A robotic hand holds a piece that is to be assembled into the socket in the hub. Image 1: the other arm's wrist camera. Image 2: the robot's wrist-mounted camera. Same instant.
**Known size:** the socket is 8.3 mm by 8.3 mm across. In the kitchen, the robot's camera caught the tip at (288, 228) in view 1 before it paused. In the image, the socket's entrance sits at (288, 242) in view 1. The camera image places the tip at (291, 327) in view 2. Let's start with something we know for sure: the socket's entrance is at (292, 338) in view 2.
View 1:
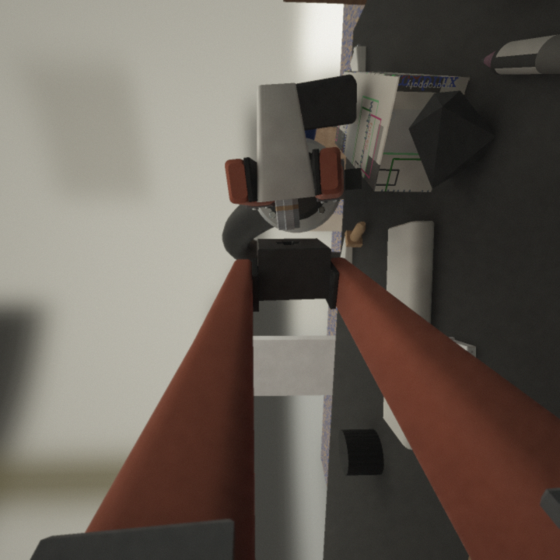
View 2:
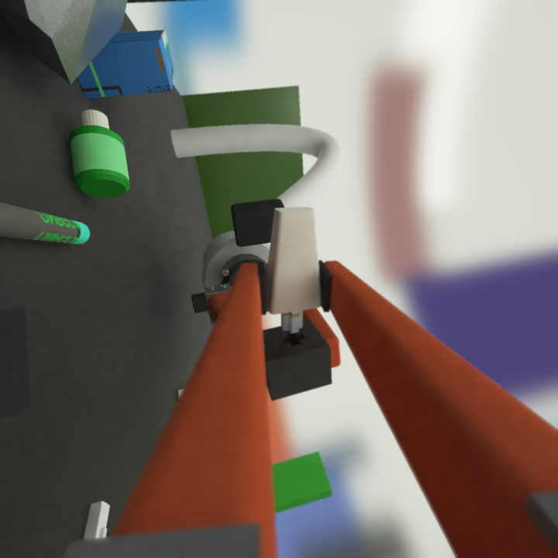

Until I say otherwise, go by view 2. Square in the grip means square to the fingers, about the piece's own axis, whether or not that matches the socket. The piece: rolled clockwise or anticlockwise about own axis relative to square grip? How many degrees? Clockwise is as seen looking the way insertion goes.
12.8 degrees anticlockwise
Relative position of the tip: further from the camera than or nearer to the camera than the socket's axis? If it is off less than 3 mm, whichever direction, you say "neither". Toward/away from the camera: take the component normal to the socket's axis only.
neither
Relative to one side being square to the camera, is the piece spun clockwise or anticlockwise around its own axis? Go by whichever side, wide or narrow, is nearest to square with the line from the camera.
Anticlockwise
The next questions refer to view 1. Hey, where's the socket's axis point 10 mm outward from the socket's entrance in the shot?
(288, 215)
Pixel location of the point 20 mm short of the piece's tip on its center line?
(283, 170)
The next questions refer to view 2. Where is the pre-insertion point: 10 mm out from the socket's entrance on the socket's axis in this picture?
(290, 316)
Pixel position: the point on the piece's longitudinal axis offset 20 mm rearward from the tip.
(292, 279)
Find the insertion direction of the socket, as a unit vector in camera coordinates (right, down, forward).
[0.10, 0.92, 0.38]
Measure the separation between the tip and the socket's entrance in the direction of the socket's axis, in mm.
5
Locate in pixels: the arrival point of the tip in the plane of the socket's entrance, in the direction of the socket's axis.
(292, 338)
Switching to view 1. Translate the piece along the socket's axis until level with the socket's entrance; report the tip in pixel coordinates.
(288, 242)
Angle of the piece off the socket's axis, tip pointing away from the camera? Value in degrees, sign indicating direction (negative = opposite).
-1.2
